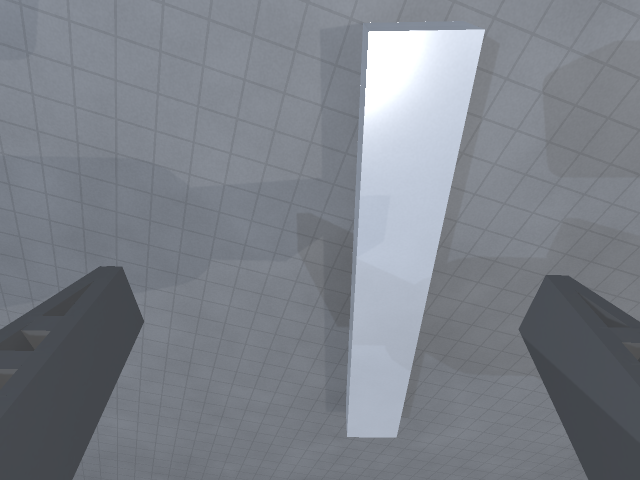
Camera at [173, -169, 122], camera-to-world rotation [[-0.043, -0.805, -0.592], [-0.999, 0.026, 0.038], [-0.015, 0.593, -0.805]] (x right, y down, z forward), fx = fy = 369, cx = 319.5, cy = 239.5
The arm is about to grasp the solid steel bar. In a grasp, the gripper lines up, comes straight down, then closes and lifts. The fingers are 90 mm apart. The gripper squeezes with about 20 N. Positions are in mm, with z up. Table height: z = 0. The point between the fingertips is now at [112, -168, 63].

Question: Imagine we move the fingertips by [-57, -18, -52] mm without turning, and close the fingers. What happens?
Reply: It's held firmly, and lifts cleanly.
